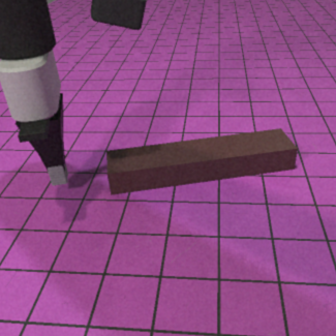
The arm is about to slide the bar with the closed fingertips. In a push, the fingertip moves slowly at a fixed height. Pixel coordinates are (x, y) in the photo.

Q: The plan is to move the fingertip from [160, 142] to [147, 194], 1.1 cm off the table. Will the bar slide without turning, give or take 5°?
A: No
